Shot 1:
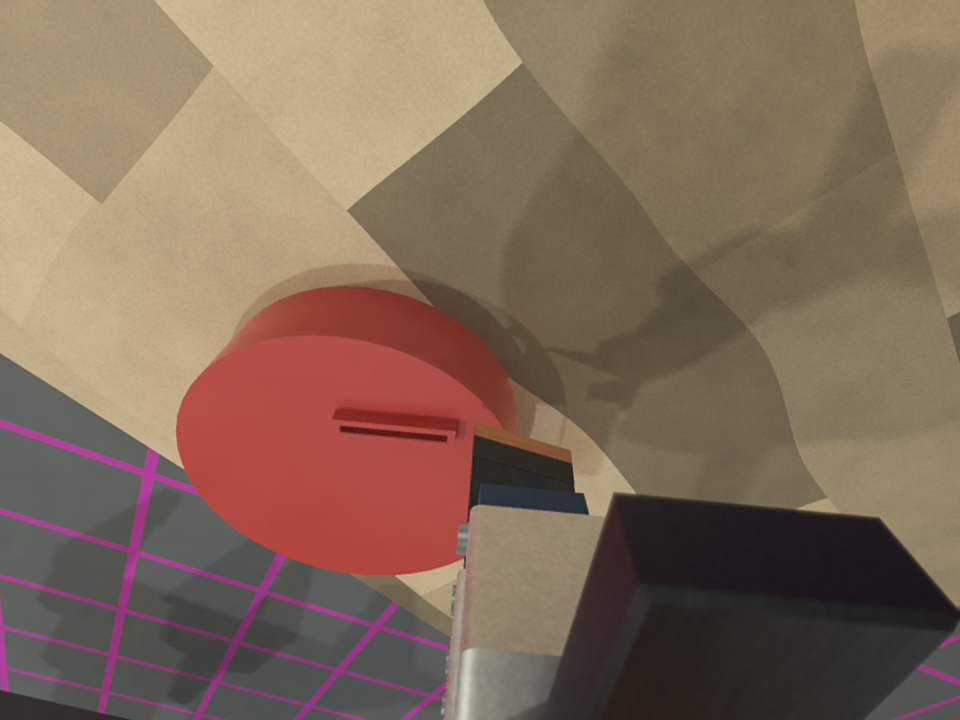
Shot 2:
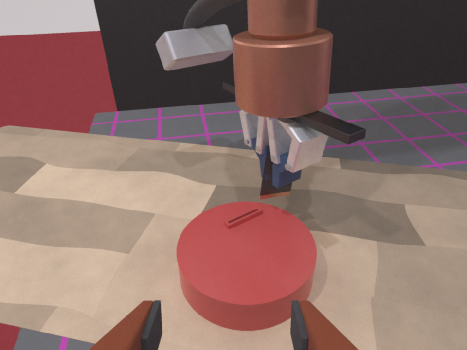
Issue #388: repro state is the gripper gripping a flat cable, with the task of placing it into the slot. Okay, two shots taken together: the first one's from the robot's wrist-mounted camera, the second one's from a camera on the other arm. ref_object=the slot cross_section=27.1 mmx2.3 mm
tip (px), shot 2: (274, 196)
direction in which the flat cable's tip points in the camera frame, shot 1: [0.05, -0.66, 0.75]
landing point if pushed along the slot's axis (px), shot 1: (523, 435)
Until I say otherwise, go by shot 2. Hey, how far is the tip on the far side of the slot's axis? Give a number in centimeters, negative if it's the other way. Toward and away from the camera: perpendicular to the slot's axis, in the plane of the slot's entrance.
2.29
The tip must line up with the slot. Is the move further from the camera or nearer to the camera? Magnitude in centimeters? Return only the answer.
nearer, 2.29 cm
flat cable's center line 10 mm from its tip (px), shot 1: (524, 471)
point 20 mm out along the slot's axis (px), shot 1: (376, 498)
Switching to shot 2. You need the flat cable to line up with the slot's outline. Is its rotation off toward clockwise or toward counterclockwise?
It's off toward clockwise.
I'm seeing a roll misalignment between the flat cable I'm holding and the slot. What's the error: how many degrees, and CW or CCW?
17.0° CW
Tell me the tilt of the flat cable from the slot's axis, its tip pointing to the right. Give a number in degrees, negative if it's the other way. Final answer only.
-4.7
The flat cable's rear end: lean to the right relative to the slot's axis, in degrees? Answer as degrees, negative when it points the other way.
4.7
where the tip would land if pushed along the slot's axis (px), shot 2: (274, 197)
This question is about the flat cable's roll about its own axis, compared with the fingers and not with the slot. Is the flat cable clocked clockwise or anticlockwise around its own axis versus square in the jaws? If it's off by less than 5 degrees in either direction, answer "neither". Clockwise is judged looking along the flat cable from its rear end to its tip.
clockwise
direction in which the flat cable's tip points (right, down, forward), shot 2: [-0.06, 0.76, 0.64]
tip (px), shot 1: (523, 437)
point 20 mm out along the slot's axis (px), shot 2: (243, 194)
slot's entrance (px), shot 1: (393, 434)
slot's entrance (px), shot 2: (243, 215)
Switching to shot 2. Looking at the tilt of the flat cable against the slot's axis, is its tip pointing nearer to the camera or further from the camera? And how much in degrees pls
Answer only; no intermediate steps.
further, 5.7 degrees
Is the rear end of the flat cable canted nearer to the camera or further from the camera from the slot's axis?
nearer
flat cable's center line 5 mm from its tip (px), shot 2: (275, 192)
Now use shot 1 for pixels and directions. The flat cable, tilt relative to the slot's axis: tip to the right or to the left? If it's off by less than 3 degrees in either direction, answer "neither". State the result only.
neither
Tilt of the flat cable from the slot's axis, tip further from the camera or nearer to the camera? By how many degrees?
nearer, 7.4 degrees
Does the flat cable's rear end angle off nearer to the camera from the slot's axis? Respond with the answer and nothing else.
no
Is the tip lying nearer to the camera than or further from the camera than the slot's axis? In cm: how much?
nearer, 0.49 cm
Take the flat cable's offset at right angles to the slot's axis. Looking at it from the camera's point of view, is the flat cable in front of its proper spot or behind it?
front
